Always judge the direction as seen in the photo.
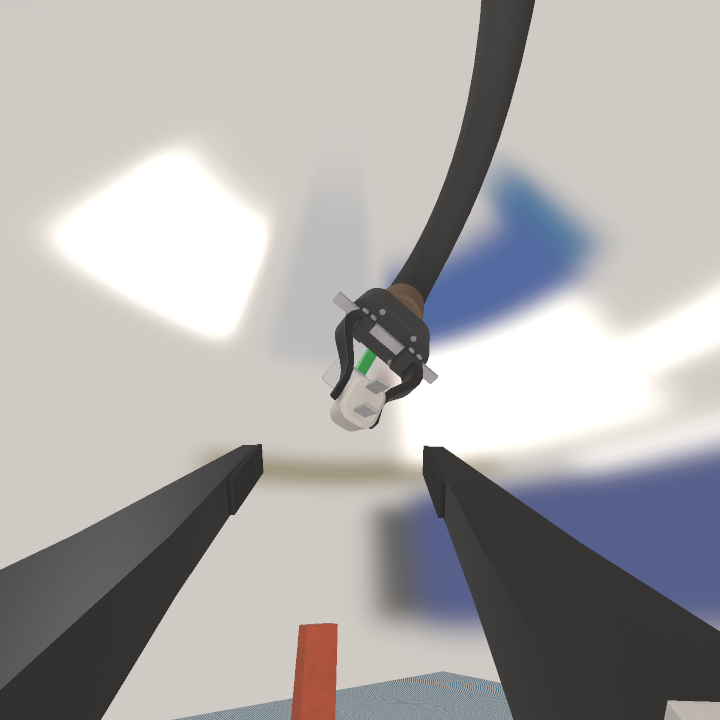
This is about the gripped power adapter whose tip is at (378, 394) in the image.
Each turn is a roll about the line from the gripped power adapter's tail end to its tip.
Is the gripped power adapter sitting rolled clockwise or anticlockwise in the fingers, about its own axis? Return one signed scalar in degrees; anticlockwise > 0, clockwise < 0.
8

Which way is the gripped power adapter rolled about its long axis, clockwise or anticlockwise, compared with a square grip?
Anticlockwise
